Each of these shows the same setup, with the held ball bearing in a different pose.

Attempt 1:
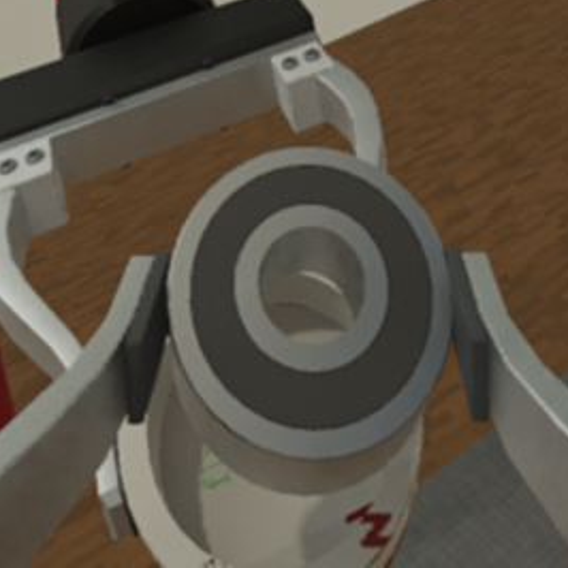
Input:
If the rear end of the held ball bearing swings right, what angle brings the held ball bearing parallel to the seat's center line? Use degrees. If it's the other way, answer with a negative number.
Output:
-5.7
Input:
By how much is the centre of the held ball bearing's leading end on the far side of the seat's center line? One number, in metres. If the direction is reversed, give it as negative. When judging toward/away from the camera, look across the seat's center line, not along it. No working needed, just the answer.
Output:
0.0030

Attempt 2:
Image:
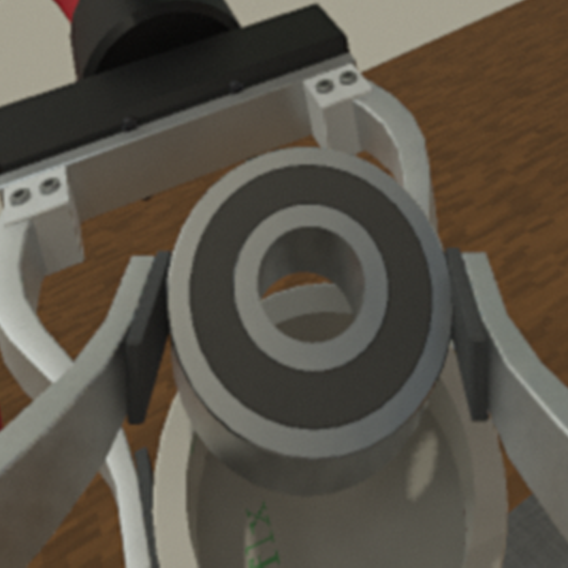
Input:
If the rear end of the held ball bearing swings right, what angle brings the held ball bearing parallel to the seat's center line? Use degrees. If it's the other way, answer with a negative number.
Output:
-5.1
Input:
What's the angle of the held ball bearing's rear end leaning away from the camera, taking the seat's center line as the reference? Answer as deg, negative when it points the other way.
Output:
-2.2
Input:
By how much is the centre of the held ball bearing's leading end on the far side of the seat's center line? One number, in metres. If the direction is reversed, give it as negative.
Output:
0.0173

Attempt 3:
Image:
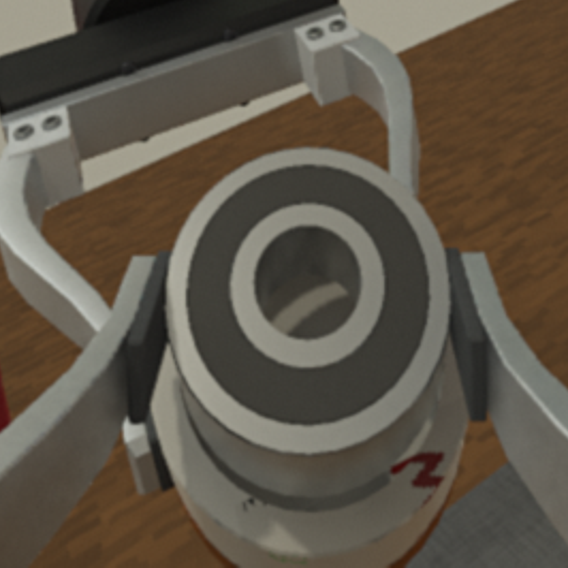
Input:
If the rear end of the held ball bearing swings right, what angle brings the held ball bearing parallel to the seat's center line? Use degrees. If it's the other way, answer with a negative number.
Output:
0.0
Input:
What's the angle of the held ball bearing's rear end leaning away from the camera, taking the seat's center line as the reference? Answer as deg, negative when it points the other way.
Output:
0.0
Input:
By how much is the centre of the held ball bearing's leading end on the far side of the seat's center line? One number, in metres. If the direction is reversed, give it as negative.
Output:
0.0000

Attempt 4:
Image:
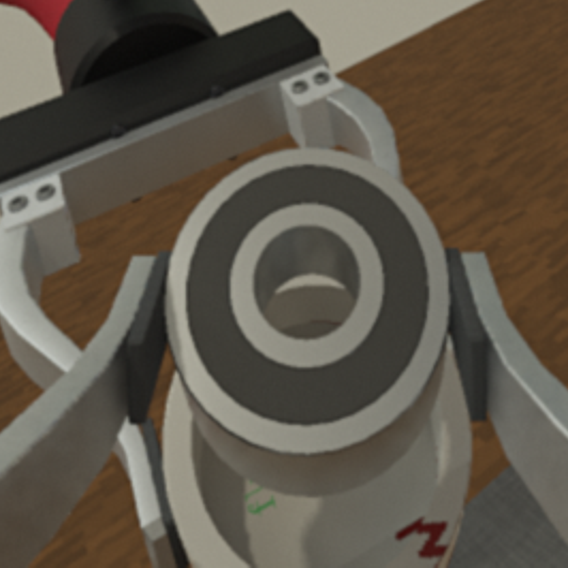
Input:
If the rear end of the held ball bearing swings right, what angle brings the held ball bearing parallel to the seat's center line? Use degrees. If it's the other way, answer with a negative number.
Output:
1.2
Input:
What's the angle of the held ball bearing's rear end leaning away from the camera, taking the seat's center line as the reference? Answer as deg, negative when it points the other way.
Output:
-0.1
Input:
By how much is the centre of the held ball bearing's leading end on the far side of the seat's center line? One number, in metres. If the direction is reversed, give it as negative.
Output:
0.0048

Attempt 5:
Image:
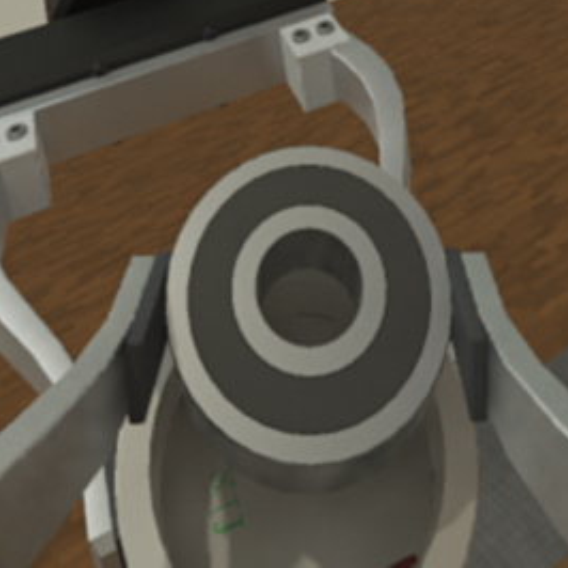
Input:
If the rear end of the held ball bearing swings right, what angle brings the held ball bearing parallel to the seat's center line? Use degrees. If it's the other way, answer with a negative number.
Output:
0.0
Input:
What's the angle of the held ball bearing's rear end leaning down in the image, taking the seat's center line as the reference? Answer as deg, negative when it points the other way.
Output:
0.0
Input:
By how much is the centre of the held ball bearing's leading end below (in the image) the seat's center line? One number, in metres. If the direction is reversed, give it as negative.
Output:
-0.0163

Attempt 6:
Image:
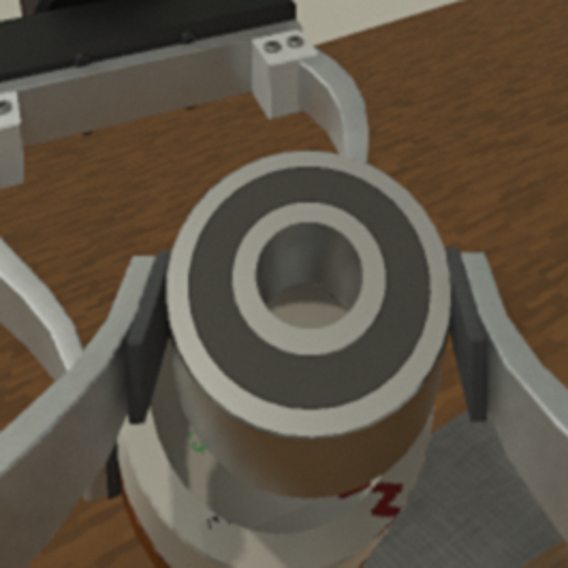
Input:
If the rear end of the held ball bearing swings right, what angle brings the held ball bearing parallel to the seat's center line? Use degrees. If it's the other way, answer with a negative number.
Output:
9.3
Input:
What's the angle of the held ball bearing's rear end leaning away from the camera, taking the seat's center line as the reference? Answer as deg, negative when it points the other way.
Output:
4.0

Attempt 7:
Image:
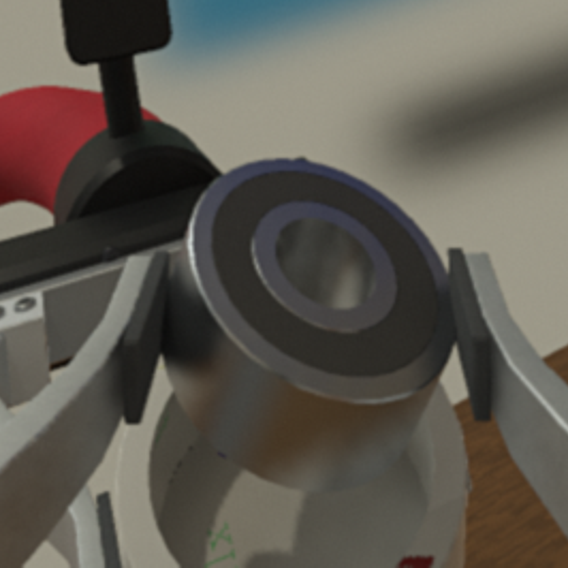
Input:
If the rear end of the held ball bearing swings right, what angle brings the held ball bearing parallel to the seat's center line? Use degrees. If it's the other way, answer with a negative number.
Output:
-19.9
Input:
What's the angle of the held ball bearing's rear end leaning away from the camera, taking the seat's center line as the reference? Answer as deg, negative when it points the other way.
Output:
-1.4
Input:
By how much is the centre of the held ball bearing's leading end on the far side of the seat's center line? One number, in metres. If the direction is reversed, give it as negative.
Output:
0.0064
